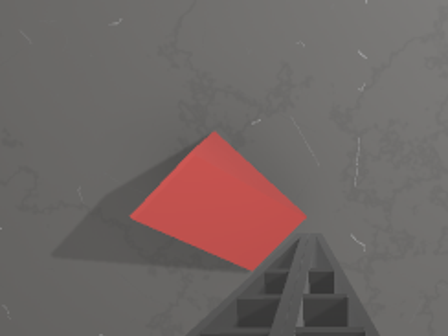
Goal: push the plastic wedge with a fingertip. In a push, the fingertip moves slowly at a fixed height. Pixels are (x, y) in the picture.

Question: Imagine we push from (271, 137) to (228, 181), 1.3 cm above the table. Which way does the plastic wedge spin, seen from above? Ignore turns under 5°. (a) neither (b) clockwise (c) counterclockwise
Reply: a
